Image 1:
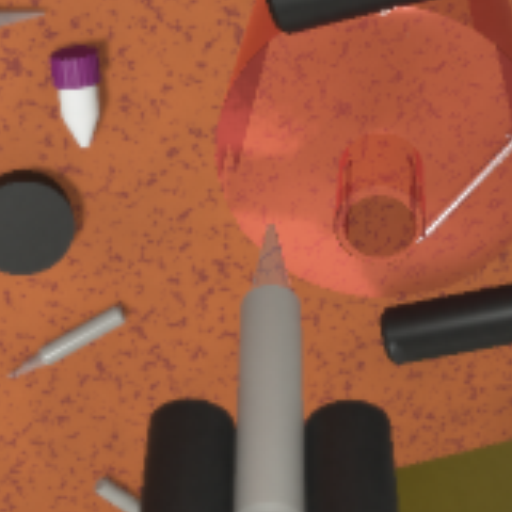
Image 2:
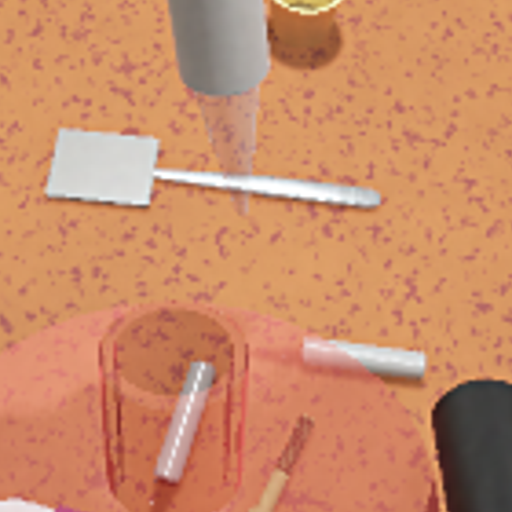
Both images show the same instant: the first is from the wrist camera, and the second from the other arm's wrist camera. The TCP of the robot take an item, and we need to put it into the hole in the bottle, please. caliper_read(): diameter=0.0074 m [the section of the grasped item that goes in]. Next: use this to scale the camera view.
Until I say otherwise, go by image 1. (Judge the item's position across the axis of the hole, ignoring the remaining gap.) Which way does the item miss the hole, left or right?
left

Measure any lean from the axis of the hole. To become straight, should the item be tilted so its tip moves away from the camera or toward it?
It should be tilted so its tip moves away from the camera.

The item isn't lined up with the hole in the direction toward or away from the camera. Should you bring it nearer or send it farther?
Farther

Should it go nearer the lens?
No

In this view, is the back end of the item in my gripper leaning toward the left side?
No
